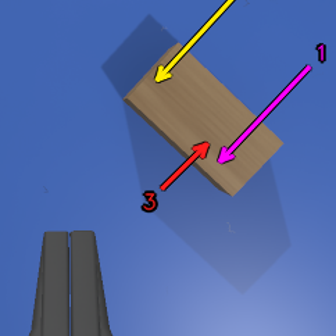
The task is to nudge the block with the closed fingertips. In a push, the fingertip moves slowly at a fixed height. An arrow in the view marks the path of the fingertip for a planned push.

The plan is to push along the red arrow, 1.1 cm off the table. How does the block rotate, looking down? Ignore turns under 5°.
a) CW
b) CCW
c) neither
b
